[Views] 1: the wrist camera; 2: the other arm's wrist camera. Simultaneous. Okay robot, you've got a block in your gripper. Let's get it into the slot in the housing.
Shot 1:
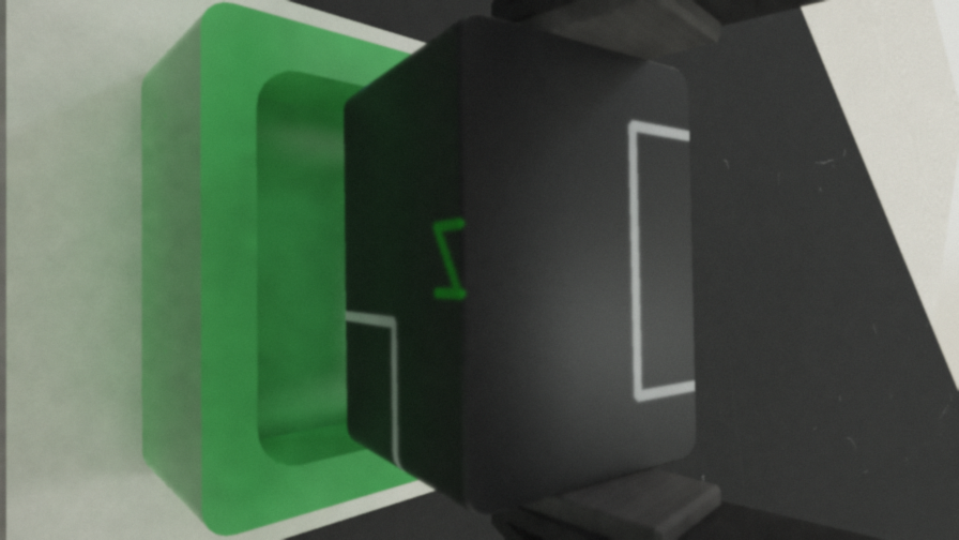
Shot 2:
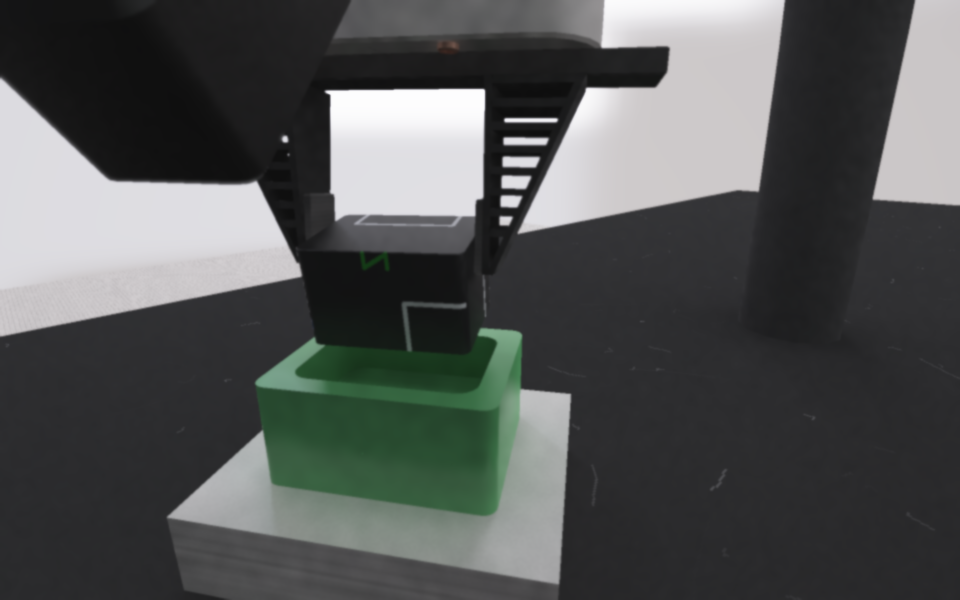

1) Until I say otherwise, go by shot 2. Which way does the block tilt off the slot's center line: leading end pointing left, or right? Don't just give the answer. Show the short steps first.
Leading end at (407, 322)
20 mm back along its center line: (400, 260)
If it were straight, that would be at (404, 257)
The difference has a component of 4.4 px left
At about 3.53 px/mm, that's 4.4 / 3.53 = 1.2 mm
Its tail end leans asin(1.2 / 20) = 3° that way, so its leading end points right
So: Right

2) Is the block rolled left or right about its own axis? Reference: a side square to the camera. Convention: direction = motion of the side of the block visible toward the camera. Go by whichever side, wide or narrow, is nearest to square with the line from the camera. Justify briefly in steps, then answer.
Across its leading end, its midline runs from (337, 318) to (481, 326)
Square to the camera, that would run from (330, 331) to (481, 313)
So it's rolled about 22° left
So: Left

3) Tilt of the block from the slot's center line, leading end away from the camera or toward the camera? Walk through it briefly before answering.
Leading end at (407, 322)
20 mm back along its center line: (400, 260)
If it were straight, that would be at (404, 257)
The difference has a component of 2.0 px toward the camera
At about 0.81 px/mm, that's 2.0 / 0.81 = 2.5 mm
Its tail end leans asin(2.5 / 20) = 7° that way, so its leading end points away from the camera
So: Away

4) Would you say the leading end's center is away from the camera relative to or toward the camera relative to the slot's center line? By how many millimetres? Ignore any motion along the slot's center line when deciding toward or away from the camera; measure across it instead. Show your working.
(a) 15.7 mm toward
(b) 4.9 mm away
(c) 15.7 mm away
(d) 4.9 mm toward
Shot 2: leading end at (407, 322), slot at (402, 355)
Shot 1: leading end at (452, 267), slot at (388, 267)
Let g be the gap along the axis, d the offset away from shot 2's camera, and s the offset to the right in shot 2
s ≈ 1.9 mm
In shot 2 it looks 9.7 mm out along the axis: 0.91 g + 0.41 d = 9.7
In shot 1 it looks 9.0 mm out along the axis: 0.54 g + 0.79 d + 0.29 s = 9.0
Solving: g = 8.4 mm, d = 4.9 mm
So: b

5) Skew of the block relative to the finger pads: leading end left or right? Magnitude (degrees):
Right, 1 deg
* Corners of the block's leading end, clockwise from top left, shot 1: (342, 91), (536, 123), (541, 410), (346, 446)
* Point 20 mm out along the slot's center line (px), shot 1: (477, 266)
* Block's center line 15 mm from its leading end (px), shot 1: (515, 265)
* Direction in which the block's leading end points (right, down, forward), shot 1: [-0.55, 0.02, 0.83]
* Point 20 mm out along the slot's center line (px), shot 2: (399, 290)
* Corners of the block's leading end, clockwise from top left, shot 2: (358, 296), (491, 302), (469, 356), (312, 344)
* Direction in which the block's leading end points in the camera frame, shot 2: [0.05, 0.90, 0.43]
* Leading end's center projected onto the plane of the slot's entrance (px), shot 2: (408, 348)
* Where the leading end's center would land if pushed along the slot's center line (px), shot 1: (417, 267)

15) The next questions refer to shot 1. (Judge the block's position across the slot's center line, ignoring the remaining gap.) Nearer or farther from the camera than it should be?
farther
